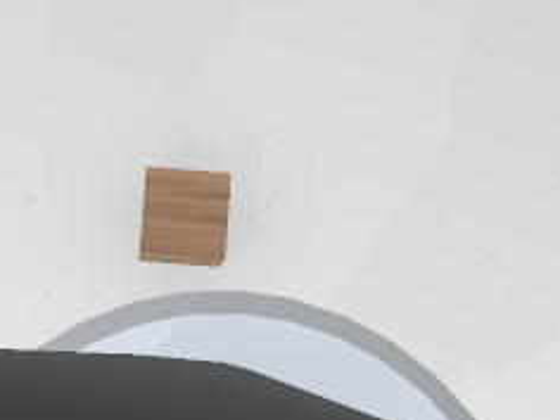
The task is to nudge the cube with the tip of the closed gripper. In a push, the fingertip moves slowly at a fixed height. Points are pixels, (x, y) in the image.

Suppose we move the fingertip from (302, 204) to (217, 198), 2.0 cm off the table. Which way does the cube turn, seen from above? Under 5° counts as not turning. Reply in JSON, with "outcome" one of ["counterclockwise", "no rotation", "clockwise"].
{"outcome": "counterclockwise"}
